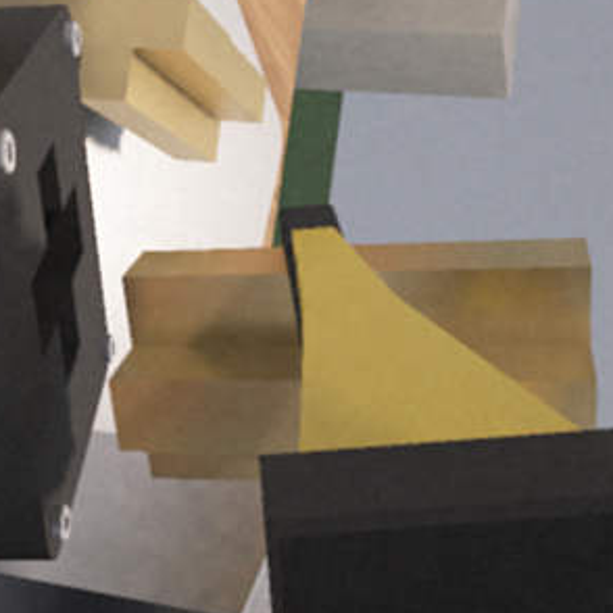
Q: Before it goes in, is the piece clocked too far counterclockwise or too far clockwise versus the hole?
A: clockwise

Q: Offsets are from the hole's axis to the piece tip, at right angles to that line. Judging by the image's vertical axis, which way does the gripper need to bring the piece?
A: Up

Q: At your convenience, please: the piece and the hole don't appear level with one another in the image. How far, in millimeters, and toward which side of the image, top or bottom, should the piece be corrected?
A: Toward the top, 16 mm

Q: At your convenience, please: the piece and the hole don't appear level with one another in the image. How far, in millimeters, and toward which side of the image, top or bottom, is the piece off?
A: Toward the bottom, 16 mm

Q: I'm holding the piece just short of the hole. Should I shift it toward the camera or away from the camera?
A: I should shift it toward the camera.

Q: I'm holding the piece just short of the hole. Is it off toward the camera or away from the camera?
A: It's off away from the camera.

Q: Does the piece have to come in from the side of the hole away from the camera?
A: Yes

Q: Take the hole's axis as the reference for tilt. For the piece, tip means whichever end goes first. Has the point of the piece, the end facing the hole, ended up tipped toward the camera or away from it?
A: Away from it

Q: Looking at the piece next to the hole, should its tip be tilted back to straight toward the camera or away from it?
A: Its tip should be tilted back toward the camera.
